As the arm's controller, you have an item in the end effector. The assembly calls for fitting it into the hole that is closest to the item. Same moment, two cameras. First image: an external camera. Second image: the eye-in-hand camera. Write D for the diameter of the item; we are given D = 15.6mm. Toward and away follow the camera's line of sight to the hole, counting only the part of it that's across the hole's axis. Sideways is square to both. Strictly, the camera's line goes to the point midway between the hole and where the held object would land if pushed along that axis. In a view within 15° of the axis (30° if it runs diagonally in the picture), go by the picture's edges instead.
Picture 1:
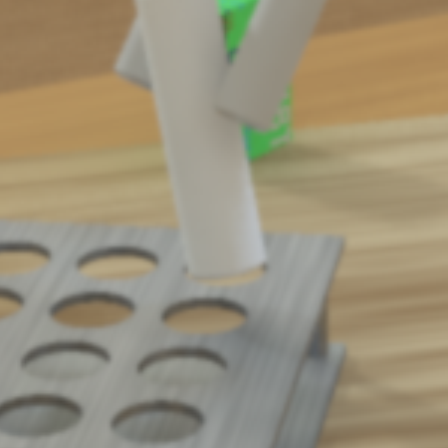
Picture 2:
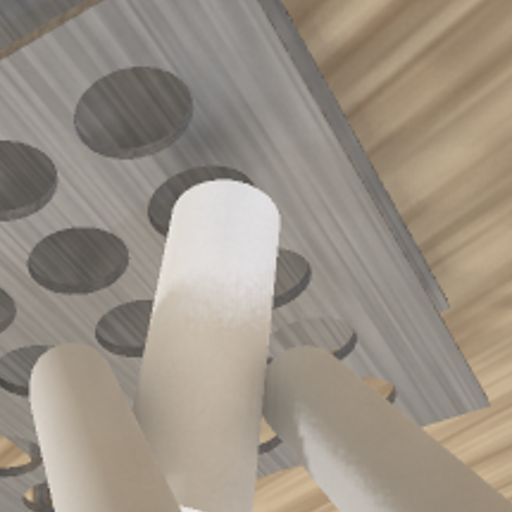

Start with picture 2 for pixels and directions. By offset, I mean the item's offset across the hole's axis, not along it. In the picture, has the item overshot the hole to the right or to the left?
It has overshot to the right.
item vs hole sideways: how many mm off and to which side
3.0 mm, right
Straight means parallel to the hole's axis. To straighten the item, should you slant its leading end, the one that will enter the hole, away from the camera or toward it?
toward
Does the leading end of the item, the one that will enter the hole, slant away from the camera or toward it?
away
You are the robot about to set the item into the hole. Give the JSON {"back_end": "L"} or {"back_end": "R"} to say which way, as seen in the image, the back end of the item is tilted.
{"back_end": "L"}
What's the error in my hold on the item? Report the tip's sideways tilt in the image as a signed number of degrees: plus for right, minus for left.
14°
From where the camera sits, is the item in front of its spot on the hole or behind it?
in front
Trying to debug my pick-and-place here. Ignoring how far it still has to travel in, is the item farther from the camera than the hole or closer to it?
Closer
